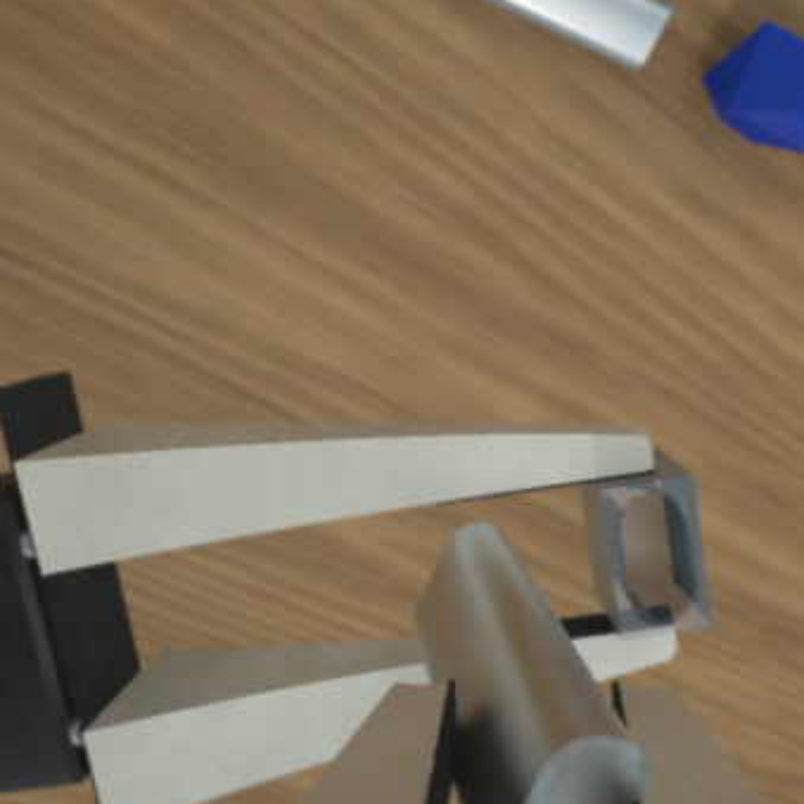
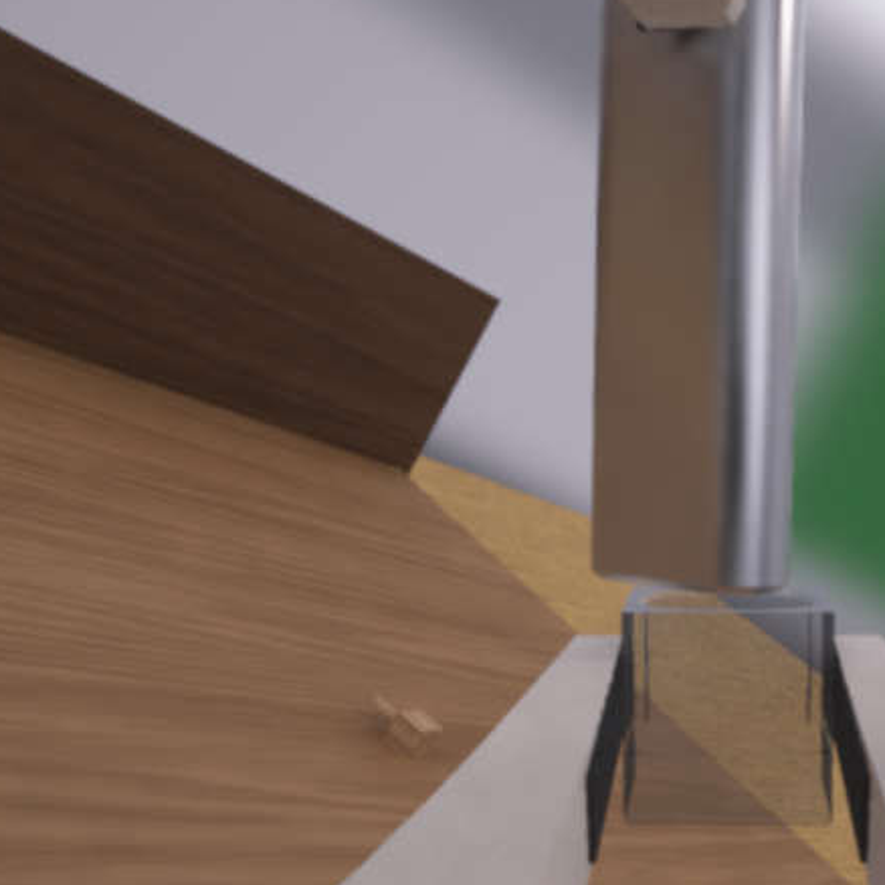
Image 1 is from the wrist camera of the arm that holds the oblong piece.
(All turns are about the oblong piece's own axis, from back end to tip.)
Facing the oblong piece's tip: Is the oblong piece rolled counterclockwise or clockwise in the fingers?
counterclockwise

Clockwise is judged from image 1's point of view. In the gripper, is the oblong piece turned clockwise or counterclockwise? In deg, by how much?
clockwise, 27 deg
